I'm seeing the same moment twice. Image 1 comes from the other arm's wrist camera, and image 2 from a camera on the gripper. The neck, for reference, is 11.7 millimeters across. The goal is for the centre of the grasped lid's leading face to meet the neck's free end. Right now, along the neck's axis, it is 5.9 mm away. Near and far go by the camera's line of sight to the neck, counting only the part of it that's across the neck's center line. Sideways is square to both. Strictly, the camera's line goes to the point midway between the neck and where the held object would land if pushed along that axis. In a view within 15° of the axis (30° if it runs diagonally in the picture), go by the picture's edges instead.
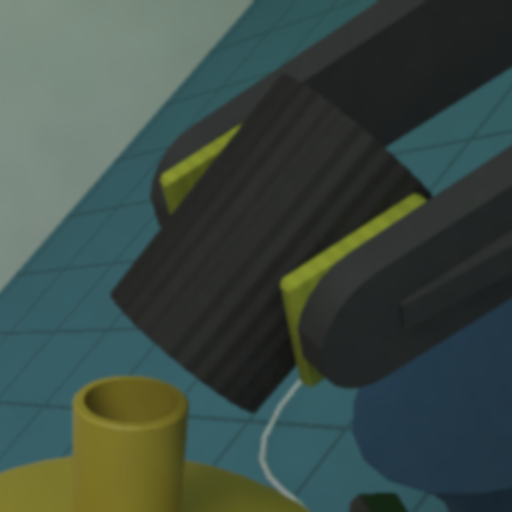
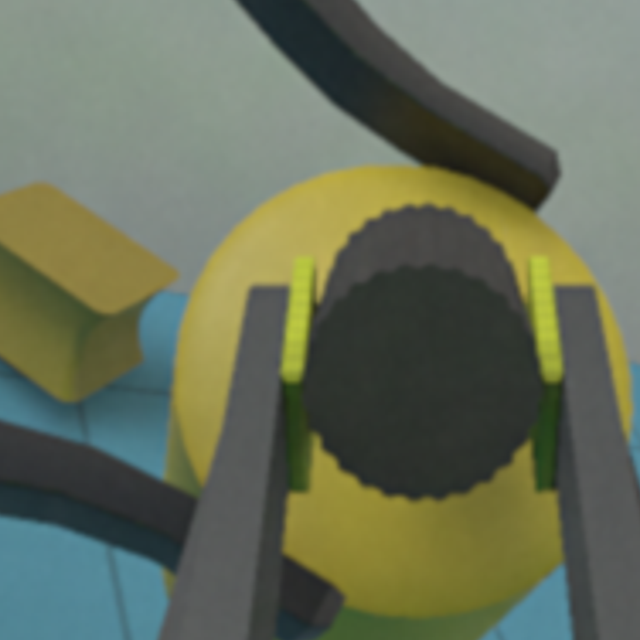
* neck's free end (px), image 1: (130, 400)
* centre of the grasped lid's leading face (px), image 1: (183, 352)
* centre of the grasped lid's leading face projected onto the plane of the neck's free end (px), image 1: (179, 406)
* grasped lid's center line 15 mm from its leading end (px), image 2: (422, 346)
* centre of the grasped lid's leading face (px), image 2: (421, 299)
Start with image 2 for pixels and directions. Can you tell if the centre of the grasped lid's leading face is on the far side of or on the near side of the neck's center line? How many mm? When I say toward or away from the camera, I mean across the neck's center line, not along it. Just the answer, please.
4.7 mm to the near side
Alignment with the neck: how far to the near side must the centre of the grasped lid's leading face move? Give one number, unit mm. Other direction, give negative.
-4.7
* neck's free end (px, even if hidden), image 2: (446, 292)
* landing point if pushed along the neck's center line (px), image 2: (411, 324)
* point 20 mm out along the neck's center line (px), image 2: (490, 199)
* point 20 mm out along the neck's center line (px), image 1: (138, 204)
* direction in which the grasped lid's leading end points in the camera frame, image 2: [0.00, -0.04, 1.00]
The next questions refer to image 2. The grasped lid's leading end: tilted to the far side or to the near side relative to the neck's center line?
far side
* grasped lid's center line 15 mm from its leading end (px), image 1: (287, 226)
